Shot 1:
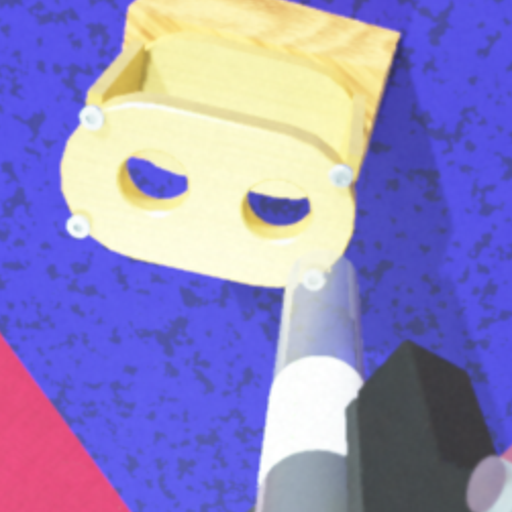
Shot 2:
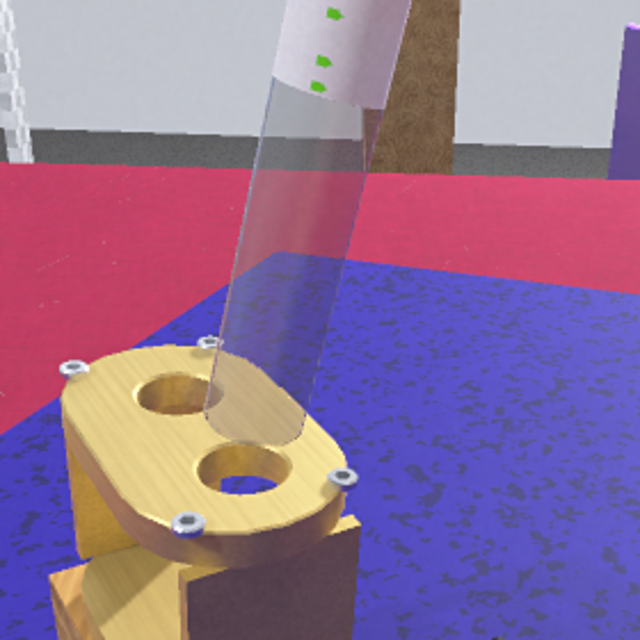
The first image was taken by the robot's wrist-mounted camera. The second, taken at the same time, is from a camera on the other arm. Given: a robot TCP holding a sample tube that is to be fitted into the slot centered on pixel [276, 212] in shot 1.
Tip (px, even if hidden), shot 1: (322, 281)
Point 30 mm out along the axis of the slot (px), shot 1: (257, 290)
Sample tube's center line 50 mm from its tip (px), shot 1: (318, 408)
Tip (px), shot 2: (252, 425)
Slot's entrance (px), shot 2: (243, 466)
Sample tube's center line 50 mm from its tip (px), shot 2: (333, 74)
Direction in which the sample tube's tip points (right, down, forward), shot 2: [-0.29, 0.87, 0.39]
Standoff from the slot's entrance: 15.8 mm
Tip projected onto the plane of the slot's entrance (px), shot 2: (251, 513)
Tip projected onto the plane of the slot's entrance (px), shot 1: (327, 241)
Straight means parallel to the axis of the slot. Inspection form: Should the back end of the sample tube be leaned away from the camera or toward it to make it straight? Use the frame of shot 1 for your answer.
The back end should be leaned 12° away from the camera.
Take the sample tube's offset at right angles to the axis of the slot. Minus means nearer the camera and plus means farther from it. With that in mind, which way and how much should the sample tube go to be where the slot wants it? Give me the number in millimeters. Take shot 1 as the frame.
-4.9 mm
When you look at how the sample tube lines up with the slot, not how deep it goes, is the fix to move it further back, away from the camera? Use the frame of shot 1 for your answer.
No
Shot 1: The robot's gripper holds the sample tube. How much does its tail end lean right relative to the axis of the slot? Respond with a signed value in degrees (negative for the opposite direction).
1
